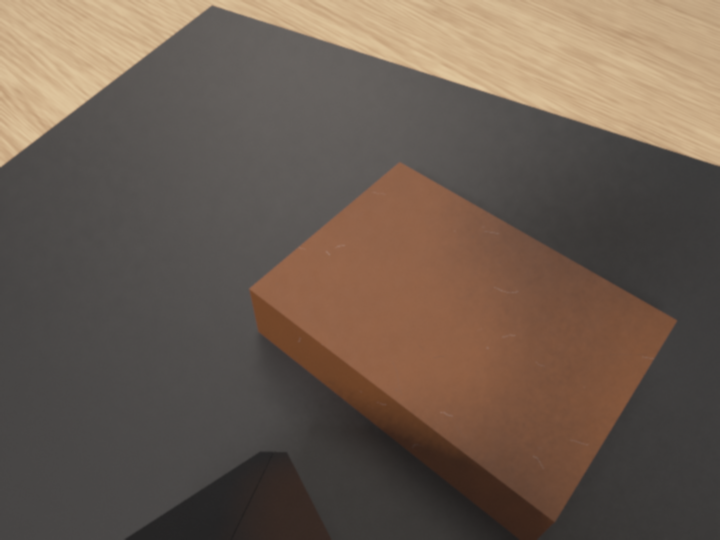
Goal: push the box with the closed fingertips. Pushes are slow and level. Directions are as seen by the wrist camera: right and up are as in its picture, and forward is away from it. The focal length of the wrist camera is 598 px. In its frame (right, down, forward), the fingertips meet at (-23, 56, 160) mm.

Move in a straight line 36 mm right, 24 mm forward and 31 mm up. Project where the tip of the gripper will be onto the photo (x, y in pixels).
(404, 352)

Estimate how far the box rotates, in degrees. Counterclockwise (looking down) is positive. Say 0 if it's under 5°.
0

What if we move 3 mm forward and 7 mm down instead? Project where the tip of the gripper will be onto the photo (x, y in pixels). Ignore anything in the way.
(275, 501)

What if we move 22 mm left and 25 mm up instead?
(191, 385)
